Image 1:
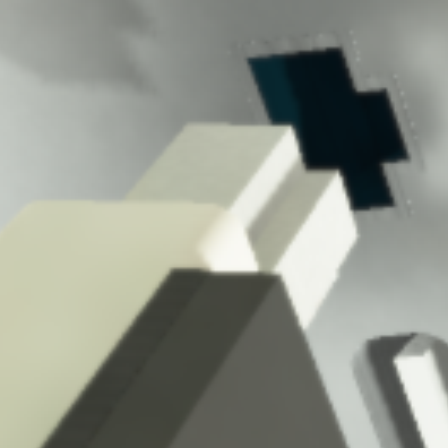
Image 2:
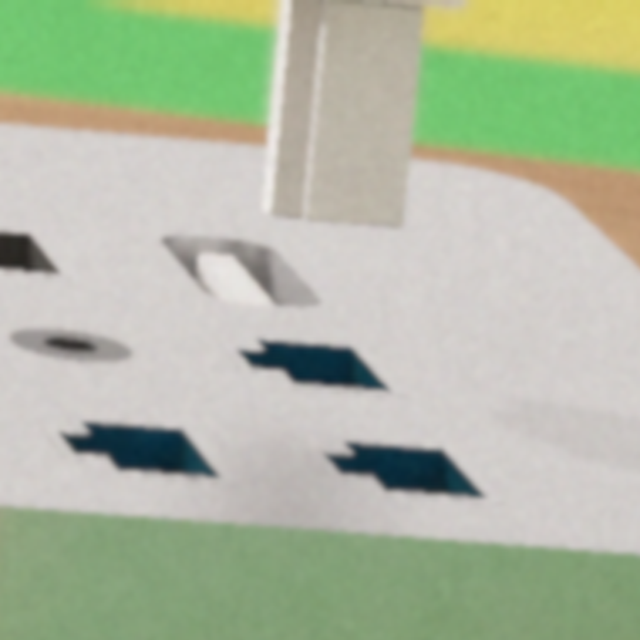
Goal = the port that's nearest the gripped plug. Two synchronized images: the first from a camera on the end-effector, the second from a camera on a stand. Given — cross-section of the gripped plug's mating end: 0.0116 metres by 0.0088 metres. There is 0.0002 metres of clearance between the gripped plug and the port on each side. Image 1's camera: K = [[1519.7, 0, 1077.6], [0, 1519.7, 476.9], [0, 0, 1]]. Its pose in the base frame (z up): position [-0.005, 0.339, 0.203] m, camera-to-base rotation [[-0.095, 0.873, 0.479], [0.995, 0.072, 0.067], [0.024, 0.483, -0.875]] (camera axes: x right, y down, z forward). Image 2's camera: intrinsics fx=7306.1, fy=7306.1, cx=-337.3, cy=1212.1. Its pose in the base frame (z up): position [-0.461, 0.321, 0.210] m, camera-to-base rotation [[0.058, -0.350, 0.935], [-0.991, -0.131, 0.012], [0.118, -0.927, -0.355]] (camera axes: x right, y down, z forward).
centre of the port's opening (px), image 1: [323, 133]
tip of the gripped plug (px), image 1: [266, 200]
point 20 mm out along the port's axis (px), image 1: [190, 225]
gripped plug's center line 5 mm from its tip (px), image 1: [239, 238]
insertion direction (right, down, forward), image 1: [-0.02, -0.48, 0.88]
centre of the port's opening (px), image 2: [323, 365]
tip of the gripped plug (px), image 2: [345, 222]
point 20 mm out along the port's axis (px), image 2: [367, 80]
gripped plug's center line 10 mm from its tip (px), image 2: [360, 75]
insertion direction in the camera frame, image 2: [-0.12, 0.93, 0.35]
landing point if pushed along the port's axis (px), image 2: [324, 359]
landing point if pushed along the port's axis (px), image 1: [324, 158]
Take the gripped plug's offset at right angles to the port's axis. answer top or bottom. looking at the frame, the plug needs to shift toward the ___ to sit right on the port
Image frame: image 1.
top
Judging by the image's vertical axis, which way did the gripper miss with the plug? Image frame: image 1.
Down
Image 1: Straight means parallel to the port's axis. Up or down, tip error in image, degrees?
Up 11°
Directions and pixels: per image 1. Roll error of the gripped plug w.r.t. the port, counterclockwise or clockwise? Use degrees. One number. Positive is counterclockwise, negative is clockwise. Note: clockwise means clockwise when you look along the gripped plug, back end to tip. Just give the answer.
-9
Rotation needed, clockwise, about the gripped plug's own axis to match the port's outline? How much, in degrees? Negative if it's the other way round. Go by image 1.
-9
